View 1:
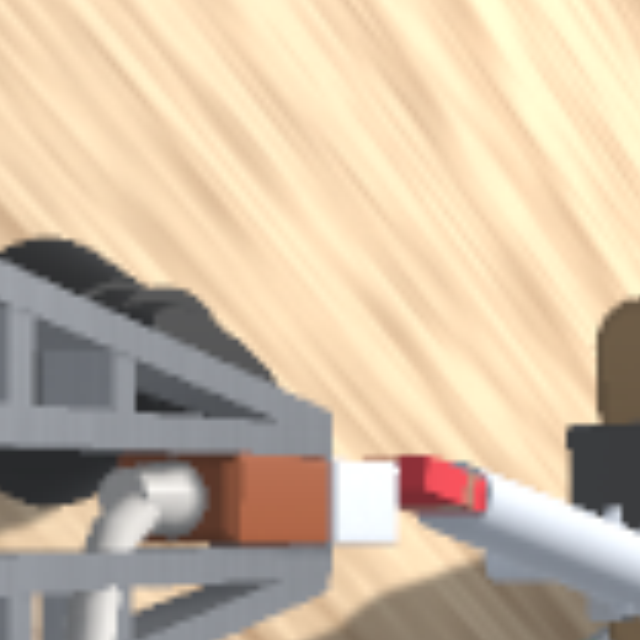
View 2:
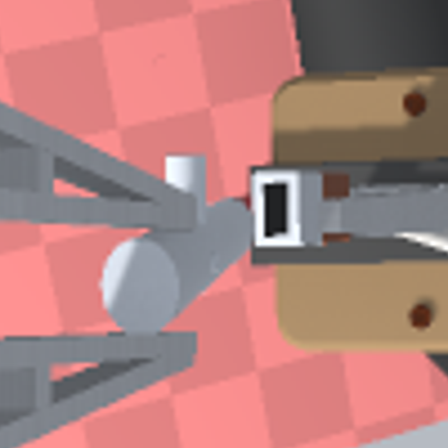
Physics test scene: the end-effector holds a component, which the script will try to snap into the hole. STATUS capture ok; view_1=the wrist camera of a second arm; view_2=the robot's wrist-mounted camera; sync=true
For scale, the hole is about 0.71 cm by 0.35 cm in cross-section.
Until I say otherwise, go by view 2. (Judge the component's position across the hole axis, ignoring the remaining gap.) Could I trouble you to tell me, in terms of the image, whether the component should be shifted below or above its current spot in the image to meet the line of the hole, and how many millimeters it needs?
Above, 1.3 mm

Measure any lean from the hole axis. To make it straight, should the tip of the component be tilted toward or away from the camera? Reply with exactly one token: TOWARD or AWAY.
TOWARD

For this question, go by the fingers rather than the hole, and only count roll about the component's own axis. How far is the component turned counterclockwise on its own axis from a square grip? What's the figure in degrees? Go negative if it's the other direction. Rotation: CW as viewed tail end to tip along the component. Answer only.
1

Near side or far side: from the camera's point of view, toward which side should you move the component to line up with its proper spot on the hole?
Near side

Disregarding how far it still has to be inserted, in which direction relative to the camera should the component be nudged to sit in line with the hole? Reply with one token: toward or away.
toward

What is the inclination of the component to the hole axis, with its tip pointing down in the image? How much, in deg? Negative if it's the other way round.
-6

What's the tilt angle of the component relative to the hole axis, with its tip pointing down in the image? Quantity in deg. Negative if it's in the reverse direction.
-6
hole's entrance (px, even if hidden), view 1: (341, 503)
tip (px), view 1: (393, 473)
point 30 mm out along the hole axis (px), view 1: (502, 508)
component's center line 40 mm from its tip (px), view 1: (620, 566)
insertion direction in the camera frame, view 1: [-0.40, -0.01, -0.92]
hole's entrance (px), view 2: (276, 209)
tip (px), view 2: (242, 220)
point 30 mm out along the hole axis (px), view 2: (189, 212)
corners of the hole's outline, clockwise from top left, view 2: (262, 182), (288, 182), (289, 235), (264, 236)
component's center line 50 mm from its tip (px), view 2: (161, 273)
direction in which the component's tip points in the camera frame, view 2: [0.10, -0.13, 0.99]
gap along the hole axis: 6.2 mm
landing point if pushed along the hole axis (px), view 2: (259, 219)
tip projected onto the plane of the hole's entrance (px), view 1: (356, 471)

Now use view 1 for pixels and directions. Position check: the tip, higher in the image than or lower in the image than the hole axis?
higher

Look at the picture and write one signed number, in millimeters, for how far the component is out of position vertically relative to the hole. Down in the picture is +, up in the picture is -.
-2.5 mm
